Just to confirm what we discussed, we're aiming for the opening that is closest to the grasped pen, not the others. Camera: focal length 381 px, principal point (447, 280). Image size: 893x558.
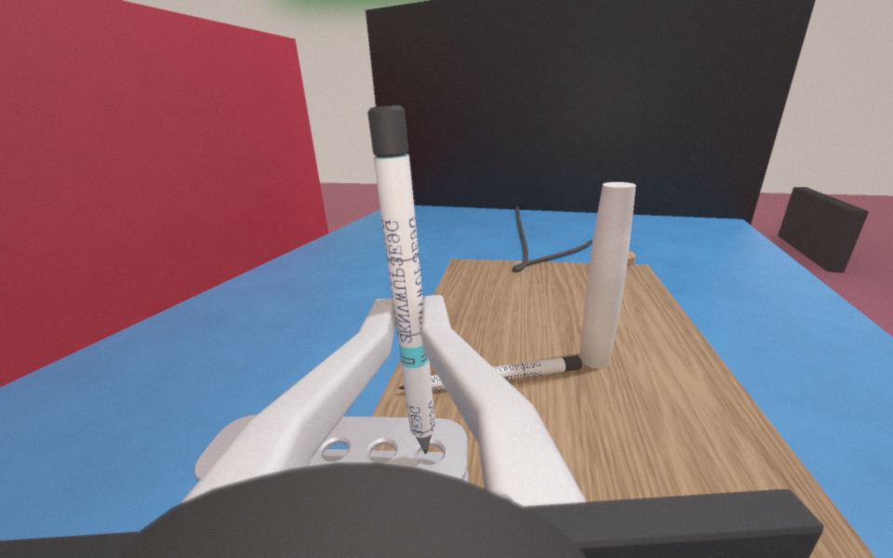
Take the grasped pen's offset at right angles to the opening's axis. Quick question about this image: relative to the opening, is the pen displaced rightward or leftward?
It's displaced leftward.
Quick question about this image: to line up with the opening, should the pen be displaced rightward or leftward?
It should be displaced rightward.
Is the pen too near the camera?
Yes
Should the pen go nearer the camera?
No
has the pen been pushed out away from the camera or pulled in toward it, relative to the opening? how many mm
pulled in toward the camera, 3.0 mm
